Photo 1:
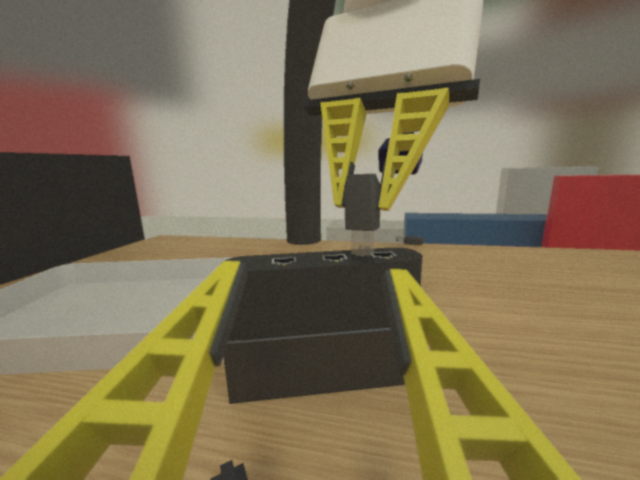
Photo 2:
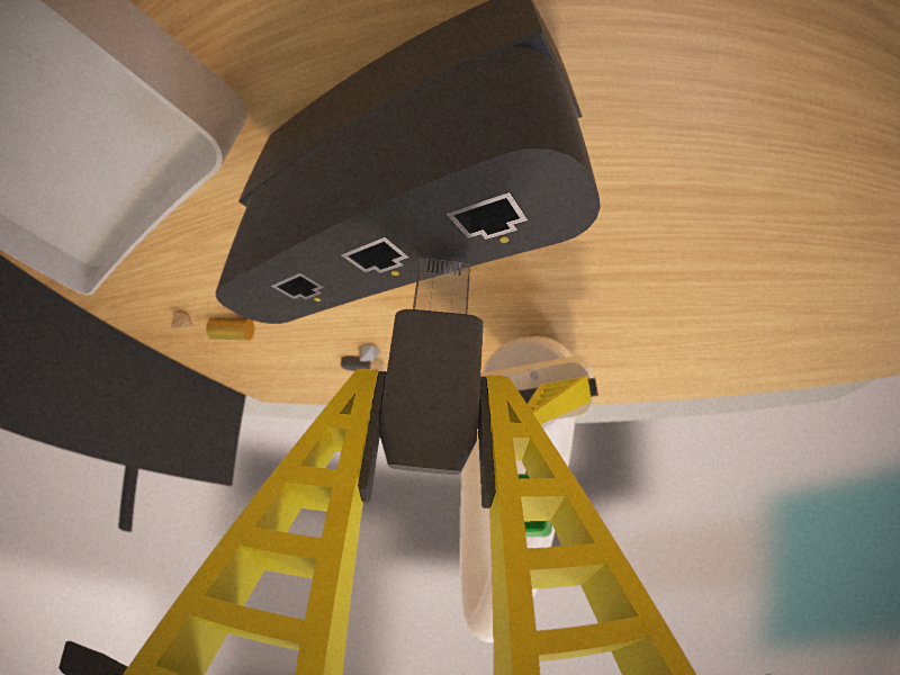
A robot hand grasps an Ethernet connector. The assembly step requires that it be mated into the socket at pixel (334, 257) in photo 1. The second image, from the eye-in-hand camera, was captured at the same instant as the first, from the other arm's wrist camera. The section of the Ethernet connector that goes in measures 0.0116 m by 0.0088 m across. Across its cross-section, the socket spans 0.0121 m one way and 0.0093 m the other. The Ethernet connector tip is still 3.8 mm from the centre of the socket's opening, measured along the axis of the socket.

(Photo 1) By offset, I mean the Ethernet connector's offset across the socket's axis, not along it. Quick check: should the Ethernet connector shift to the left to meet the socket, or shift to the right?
It should shift to the left.
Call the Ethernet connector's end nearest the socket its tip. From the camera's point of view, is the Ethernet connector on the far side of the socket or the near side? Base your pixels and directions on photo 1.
The near side
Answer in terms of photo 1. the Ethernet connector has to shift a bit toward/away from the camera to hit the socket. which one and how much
away, 4.5 mm
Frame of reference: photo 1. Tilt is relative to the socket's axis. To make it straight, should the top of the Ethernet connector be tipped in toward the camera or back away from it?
It should be tipped 2 degrees in toward the camera.
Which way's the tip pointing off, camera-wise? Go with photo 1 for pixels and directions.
Toward the camera.
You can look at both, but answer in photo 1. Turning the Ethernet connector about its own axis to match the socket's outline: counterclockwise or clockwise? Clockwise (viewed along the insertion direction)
counterclockwise
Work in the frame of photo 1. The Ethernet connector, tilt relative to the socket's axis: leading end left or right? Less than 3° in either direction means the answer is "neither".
neither
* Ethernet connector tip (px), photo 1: (362, 253)
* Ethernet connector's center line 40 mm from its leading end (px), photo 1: (362, 184)
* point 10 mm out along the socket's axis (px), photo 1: (334, 241)
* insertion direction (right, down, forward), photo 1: [0.02, 0.97, 0.25]
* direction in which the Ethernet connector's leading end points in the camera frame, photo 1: [0.04, 0.98, 0.21]
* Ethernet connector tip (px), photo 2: (444, 267)
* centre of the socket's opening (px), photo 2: (374, 255)
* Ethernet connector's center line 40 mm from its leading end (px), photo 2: (427, 439)
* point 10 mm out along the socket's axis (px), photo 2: (368, 290)
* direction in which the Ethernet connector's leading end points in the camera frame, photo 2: [0.09, -0.91, 0.41]
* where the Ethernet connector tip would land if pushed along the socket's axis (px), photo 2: (445, 254)
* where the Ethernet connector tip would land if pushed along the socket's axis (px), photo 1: (362, 259)
